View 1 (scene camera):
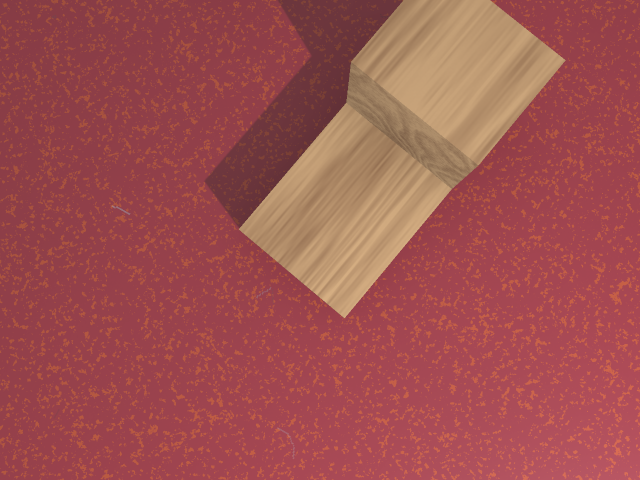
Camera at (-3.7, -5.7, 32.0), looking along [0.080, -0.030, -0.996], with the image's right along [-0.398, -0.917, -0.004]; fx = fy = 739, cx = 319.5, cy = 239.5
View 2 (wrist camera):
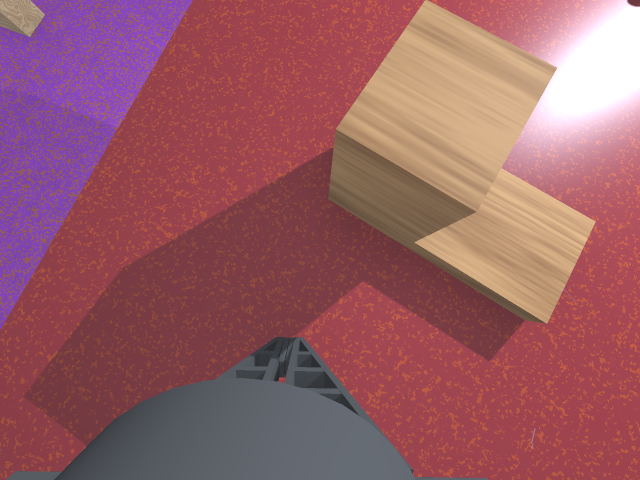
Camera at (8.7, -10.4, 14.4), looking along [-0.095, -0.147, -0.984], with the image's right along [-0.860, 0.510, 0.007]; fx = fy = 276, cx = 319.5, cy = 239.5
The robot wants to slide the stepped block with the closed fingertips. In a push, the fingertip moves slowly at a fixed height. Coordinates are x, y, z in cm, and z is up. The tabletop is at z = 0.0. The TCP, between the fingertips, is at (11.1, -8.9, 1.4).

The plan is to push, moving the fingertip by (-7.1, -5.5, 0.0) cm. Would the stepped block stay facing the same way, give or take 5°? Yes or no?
No
